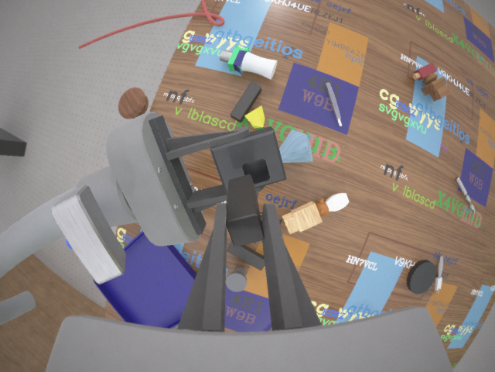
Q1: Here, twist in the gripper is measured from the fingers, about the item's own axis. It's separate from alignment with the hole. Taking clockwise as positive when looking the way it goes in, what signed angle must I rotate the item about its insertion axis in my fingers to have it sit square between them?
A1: 17°

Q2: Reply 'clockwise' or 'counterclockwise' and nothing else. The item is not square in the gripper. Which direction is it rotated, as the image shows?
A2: counterclockwise

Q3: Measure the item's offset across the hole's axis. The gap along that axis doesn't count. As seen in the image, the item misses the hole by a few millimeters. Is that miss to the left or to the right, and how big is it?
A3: To the left, 11 mm

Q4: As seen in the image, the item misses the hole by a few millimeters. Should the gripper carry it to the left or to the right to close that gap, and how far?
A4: To the right, 11 mm
